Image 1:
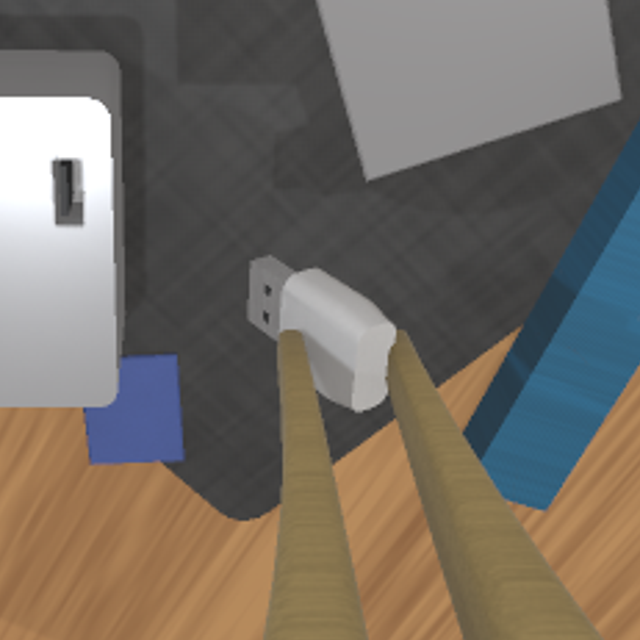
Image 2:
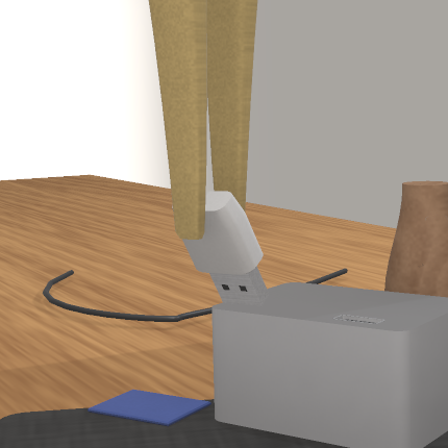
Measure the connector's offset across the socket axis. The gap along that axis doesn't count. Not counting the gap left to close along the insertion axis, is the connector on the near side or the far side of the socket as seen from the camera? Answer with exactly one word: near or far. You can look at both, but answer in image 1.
far
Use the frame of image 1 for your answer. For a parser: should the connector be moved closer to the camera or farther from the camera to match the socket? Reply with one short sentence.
It should be moved closer to the camera.
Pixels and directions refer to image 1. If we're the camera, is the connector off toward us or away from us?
away from us
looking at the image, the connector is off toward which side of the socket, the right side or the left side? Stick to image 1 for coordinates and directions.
the right side
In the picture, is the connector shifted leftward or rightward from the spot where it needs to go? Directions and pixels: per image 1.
It's shifted rightward.
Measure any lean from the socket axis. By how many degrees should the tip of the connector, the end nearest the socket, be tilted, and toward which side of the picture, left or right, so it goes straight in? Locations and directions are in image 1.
32° to the right
